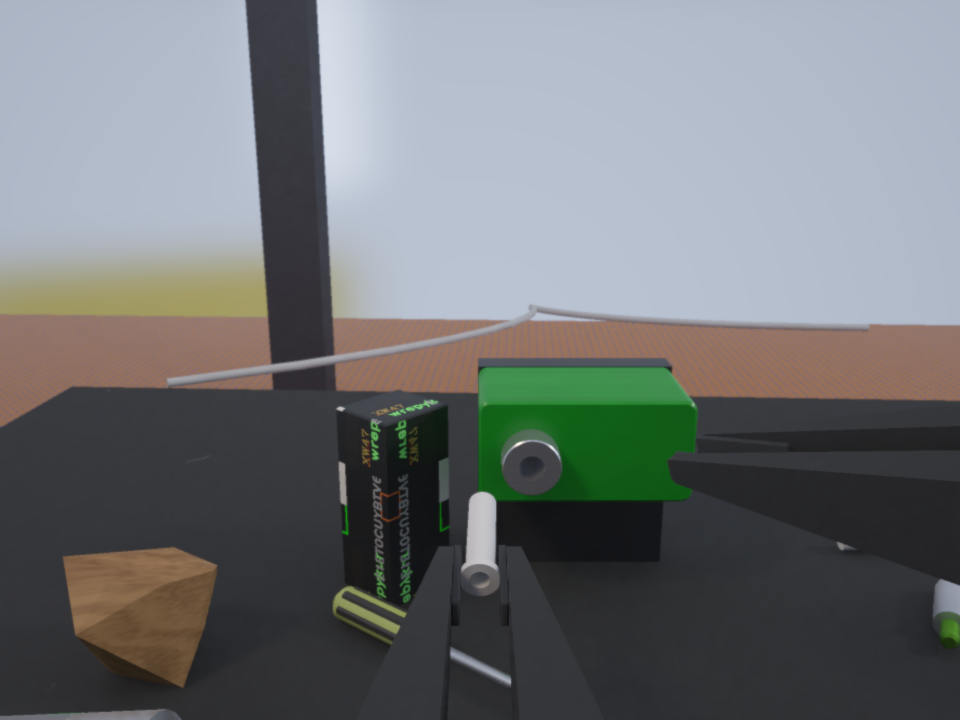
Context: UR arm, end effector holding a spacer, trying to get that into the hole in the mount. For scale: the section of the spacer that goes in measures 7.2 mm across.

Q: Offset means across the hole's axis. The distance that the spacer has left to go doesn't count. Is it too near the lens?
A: Yes
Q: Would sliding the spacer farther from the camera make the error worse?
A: No
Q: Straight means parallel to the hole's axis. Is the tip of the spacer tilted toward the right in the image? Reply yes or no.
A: yes
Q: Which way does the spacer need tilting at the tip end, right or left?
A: Left
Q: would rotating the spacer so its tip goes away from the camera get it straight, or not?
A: yes
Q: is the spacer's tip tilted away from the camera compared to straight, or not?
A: no
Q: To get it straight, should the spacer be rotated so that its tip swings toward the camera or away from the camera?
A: Away from the camera
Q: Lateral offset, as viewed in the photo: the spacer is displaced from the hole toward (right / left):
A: Left
